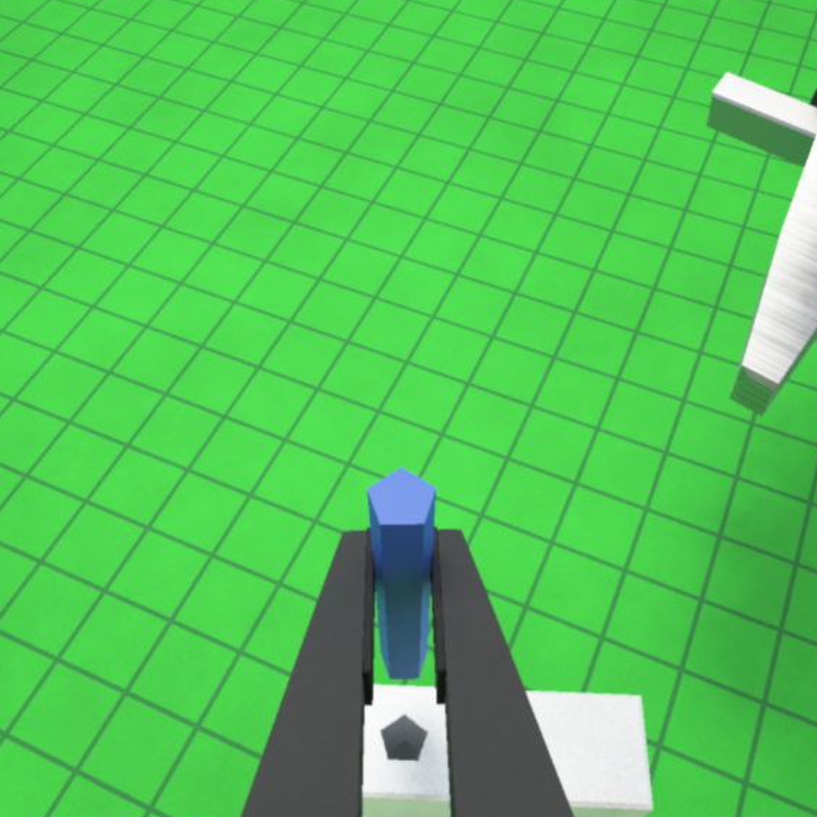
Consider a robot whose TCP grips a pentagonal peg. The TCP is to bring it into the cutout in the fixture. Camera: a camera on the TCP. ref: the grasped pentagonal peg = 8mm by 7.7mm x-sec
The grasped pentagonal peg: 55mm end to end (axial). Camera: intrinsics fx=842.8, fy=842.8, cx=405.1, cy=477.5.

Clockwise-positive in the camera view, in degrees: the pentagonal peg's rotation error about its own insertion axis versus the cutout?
-3.3°
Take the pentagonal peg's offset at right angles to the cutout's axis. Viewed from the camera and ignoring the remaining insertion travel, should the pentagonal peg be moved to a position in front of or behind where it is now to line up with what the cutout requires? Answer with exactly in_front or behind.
in_front
